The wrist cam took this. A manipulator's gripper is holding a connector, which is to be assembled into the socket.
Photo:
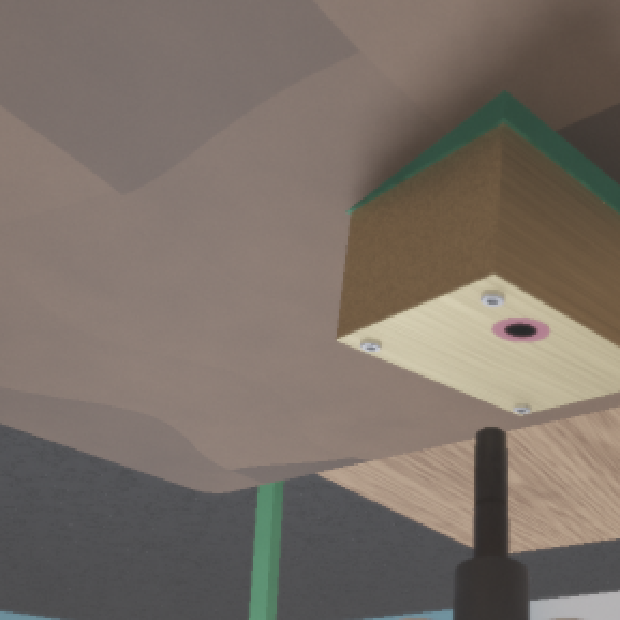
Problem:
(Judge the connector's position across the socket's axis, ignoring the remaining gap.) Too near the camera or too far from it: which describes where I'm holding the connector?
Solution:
Too near the camera.
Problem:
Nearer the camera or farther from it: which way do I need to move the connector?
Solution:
Farther from it.
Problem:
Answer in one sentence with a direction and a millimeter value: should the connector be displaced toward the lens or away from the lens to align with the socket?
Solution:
It should be displaced 5 mm away from the lens.
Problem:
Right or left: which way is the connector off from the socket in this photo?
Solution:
It's off to the left.
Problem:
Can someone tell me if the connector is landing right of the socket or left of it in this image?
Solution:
It's landing left of it.
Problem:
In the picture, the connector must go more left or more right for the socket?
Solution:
More right
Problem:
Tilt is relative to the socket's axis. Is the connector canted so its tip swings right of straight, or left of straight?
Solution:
Left
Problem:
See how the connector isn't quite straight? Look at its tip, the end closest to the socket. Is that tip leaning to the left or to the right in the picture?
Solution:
Left
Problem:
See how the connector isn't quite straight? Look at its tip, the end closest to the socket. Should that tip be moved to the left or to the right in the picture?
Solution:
Right
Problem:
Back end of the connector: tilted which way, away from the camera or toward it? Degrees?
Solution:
Toward the camera, 20°
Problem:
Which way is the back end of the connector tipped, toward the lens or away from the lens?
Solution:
Toward the lens
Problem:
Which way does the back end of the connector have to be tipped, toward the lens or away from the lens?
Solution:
Away from the lens
